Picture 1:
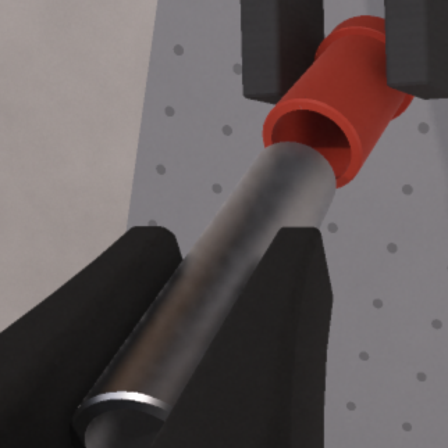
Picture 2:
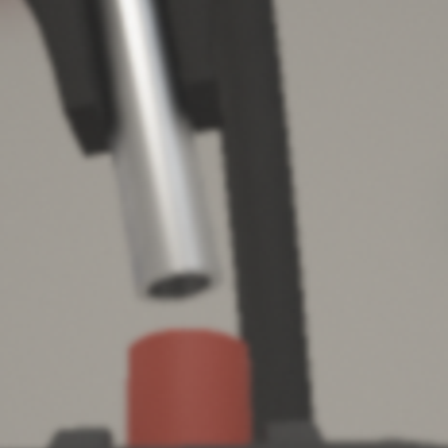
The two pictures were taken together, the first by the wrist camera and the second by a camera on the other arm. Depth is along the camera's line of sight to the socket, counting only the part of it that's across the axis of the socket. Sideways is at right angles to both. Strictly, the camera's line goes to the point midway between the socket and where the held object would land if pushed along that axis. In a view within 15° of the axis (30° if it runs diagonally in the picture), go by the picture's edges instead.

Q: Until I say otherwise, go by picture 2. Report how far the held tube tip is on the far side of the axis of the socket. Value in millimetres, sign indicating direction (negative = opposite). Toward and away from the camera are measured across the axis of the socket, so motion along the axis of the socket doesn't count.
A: +0.3

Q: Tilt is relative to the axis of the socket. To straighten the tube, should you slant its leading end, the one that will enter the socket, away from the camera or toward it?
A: toward

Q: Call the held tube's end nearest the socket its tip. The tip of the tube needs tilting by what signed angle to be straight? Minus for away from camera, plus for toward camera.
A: +4.1°
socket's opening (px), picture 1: (311,147)
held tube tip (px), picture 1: (293,181)
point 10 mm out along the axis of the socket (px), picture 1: (287,178)
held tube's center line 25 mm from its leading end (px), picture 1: (242,268)
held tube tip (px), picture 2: (179,286)
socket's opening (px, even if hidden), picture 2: (187,350)
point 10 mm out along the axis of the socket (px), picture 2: (186,288)
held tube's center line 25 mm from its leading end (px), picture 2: (152,141)
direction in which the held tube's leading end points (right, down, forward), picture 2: [0.20, 0.94, -0.27]
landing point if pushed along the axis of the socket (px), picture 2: (180,351)
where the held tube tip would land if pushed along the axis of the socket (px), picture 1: (317,148)
